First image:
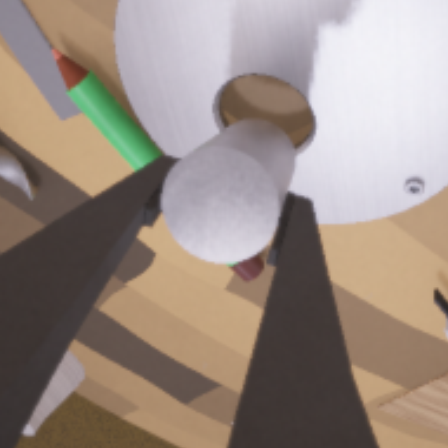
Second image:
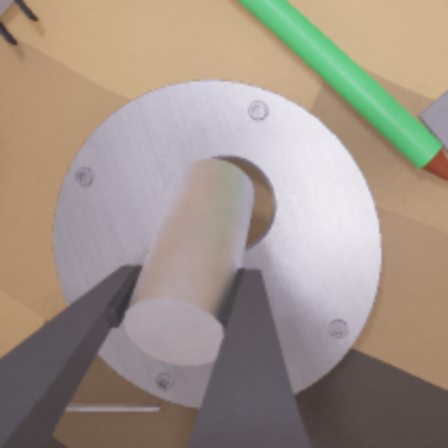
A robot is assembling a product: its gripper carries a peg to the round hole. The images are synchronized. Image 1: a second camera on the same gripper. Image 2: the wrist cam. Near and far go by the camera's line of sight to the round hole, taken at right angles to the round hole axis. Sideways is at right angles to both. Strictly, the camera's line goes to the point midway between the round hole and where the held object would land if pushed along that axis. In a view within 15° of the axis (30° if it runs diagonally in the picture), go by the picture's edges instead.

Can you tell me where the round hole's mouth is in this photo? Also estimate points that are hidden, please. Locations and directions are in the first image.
[263, 119]

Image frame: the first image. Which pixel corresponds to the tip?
[254, 160]

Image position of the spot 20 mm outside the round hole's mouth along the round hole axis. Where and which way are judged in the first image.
[246, 160]

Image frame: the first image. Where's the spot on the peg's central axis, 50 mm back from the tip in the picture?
[225, 198]

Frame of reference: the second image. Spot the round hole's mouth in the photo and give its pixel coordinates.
[227, 204]

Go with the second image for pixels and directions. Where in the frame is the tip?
[214, 192]

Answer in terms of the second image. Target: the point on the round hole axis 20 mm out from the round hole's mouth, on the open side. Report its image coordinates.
[215, 210]

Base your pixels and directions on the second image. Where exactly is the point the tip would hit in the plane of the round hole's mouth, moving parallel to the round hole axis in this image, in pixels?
[222, 190]

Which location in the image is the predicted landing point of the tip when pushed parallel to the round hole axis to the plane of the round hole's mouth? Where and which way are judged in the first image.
[265, 132]

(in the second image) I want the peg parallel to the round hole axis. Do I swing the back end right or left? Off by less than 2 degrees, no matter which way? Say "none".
none

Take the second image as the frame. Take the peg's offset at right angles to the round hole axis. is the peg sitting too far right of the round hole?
no

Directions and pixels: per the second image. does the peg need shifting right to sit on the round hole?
yes

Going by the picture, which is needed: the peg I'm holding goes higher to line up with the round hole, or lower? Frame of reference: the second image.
lower

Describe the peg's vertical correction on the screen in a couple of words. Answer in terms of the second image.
Move it down

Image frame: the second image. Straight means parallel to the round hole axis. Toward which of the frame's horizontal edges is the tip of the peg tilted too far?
Toward the top edge

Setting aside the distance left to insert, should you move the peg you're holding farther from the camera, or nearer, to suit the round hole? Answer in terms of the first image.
Nearer

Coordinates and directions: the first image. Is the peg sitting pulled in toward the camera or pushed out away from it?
Pushed out away from the camera, 5 mm.
